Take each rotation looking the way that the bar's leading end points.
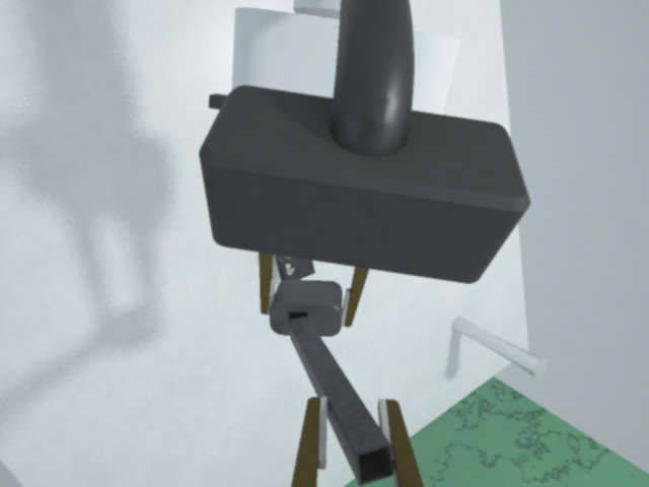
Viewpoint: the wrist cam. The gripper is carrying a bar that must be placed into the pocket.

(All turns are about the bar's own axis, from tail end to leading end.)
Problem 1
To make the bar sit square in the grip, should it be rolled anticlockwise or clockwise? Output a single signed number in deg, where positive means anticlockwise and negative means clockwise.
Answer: -8
